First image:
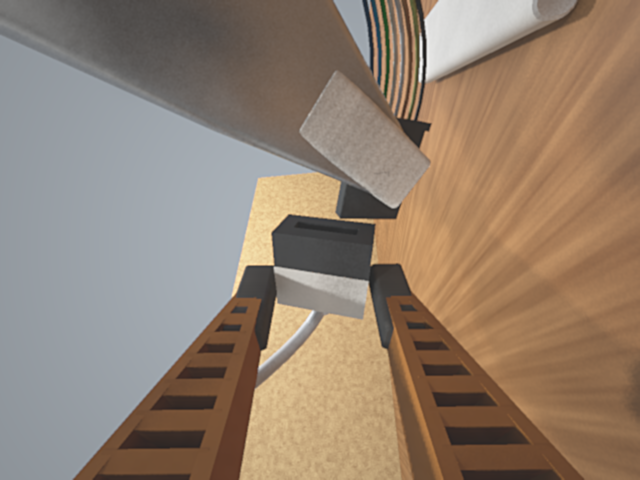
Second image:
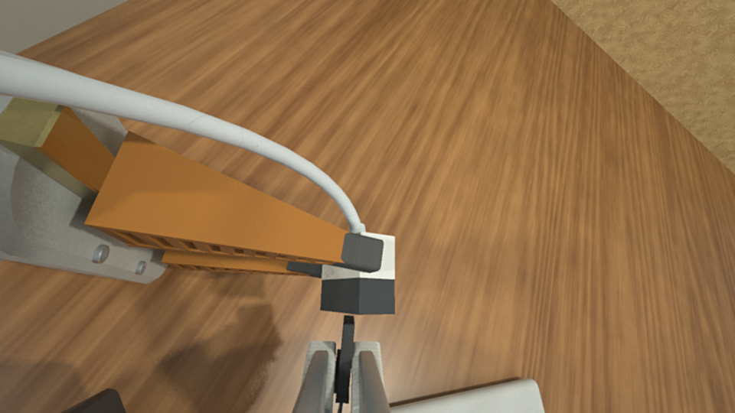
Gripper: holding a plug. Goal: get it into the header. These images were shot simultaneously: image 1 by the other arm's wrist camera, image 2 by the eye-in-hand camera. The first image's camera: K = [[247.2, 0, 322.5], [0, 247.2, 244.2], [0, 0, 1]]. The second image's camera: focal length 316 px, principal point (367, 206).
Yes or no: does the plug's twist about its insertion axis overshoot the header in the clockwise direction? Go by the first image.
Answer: No
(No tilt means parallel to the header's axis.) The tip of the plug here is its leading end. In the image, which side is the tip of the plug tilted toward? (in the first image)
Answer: Left
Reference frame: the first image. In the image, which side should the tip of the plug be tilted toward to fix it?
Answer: Right
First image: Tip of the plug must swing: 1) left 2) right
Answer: 2
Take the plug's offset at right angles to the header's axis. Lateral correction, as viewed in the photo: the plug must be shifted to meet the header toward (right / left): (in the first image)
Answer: Left
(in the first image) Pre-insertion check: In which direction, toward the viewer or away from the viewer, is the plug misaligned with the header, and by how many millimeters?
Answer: Away from the viewer, 3 mm
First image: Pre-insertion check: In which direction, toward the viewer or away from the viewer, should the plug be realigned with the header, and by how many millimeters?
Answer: Toward the viewer, 3 mm
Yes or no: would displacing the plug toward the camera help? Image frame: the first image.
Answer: Yes
